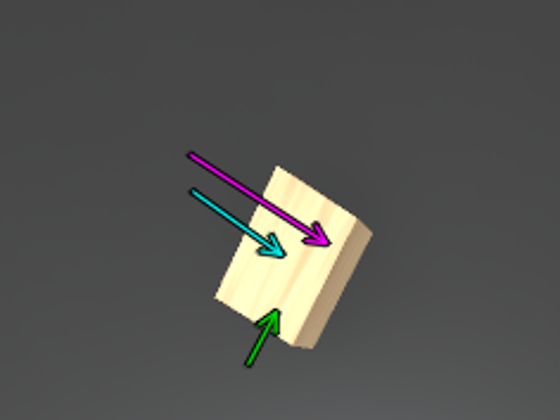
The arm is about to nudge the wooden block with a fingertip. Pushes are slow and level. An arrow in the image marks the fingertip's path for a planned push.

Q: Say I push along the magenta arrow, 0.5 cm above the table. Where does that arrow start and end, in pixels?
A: From (190, 154) to (326, 243)

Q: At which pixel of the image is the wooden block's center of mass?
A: (296, 264)

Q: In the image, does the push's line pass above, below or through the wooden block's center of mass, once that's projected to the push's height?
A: Above it

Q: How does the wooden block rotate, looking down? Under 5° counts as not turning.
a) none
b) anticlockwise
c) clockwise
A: c
